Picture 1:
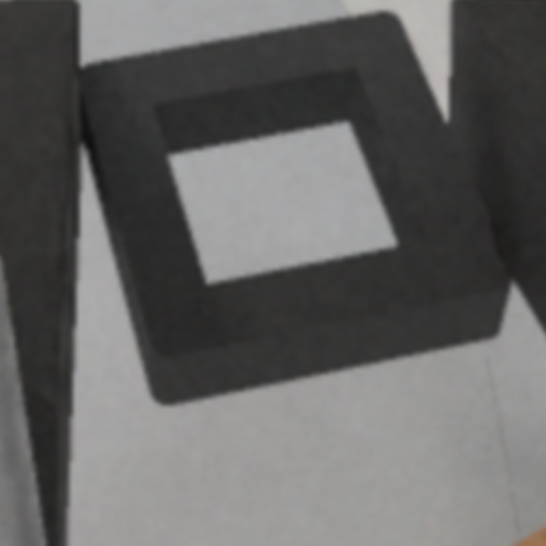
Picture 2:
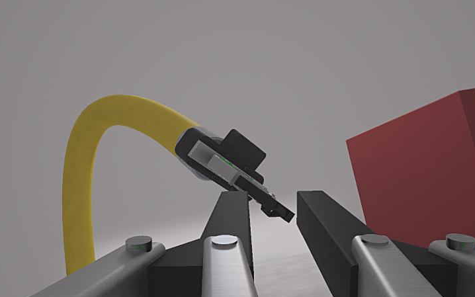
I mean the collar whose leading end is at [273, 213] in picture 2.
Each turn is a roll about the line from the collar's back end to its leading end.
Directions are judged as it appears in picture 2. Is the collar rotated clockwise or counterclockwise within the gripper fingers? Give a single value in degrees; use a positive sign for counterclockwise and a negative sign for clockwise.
-12.4

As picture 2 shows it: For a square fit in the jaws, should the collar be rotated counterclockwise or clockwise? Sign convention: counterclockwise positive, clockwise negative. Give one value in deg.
+12.4
